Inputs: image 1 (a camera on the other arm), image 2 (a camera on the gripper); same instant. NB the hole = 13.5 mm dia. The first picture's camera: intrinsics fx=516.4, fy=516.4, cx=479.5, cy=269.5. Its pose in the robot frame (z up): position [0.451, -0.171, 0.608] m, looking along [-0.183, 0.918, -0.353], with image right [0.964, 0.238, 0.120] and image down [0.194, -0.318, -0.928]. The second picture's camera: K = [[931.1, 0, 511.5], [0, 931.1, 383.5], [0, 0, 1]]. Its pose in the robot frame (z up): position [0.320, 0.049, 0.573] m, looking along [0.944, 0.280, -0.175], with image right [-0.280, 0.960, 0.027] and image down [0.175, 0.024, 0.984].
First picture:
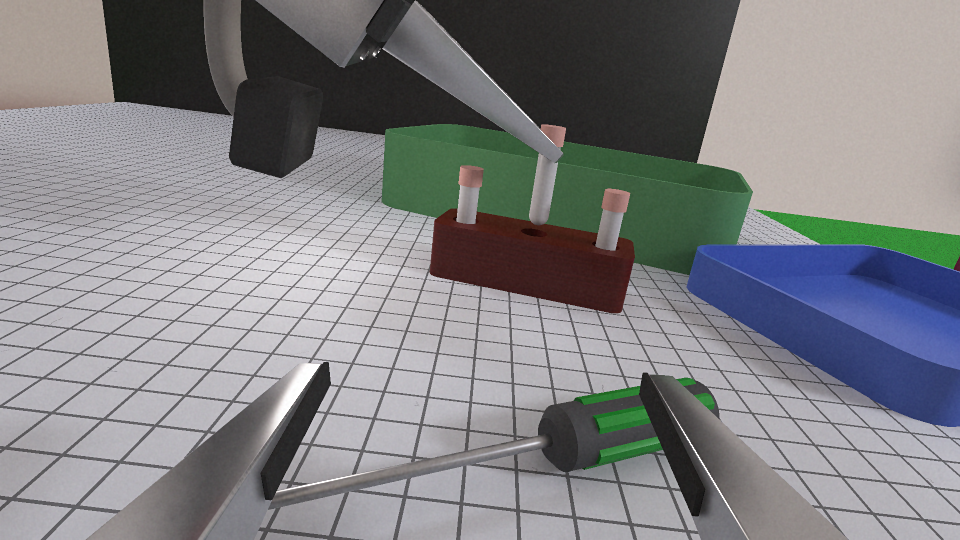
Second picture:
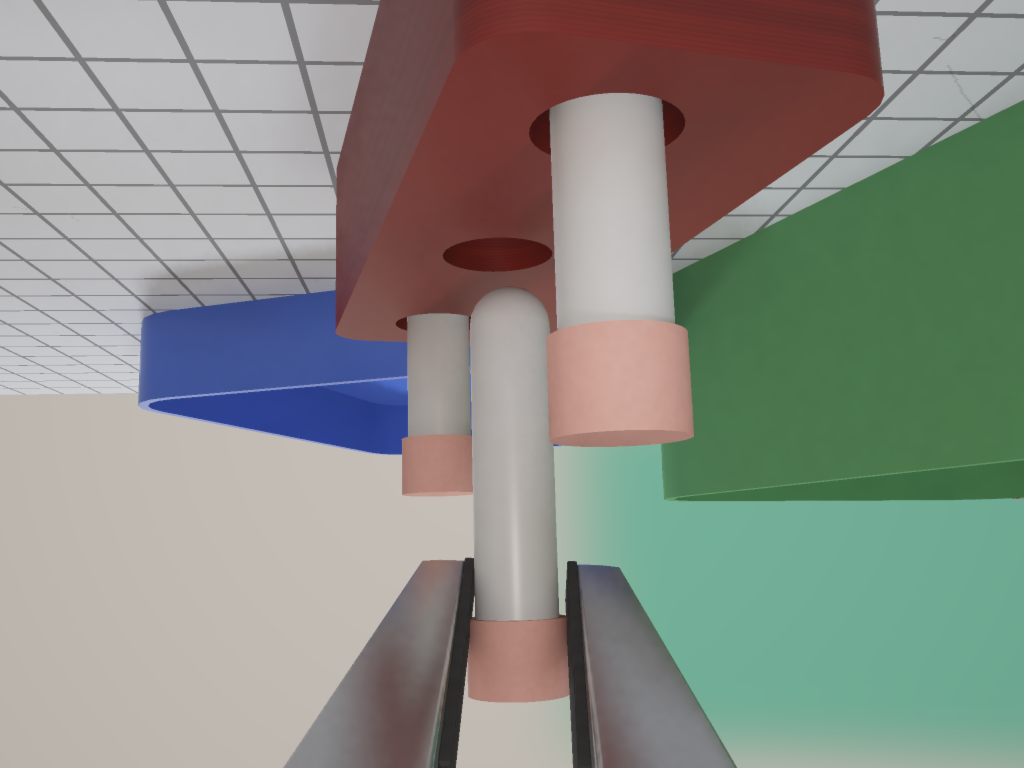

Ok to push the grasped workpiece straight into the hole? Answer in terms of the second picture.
Yes. It's lined up and straight, so guide it straight in.
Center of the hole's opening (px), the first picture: (534, 232)
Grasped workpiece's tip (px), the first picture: (537, 224)
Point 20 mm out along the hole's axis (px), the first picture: (540, 193)
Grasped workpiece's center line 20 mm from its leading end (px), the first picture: (543, 185)
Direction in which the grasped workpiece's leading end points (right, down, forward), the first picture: [-0.12, 0.93, 0.35]
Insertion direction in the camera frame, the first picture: [-0.12, 0.93, 0.35]
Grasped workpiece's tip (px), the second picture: (508, 288)
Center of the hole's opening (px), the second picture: (497, 255)
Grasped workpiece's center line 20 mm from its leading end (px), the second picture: (512, 449)
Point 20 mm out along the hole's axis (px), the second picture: (501, 416)
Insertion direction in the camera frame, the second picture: [-0.03, -0.98, 0.17]
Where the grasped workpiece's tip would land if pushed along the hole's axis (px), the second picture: (507, 258)
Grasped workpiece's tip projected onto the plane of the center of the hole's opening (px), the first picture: (536, 232)
